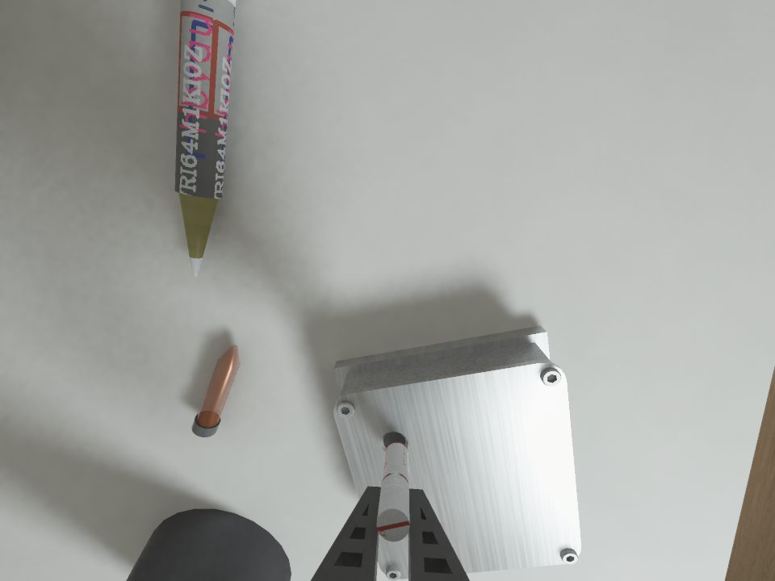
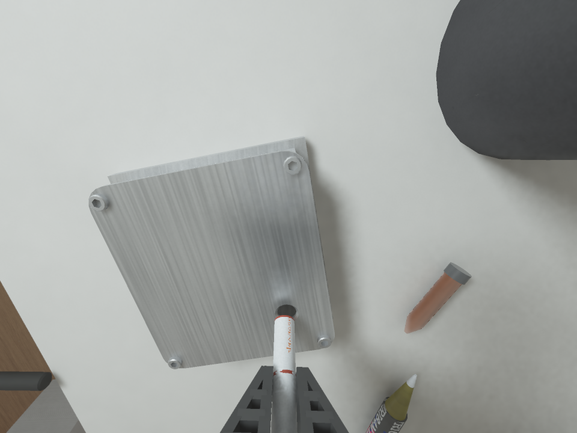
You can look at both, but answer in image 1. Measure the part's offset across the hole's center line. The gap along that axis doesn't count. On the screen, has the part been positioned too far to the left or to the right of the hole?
It has been positioned too far to the right.
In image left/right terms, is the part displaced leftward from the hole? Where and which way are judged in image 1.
No
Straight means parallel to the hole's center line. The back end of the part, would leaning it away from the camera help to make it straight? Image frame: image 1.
Yes
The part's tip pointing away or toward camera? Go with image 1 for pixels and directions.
away
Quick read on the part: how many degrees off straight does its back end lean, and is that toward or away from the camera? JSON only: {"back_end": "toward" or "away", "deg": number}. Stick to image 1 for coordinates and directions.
{"back_end": "toward", "deg": 16}
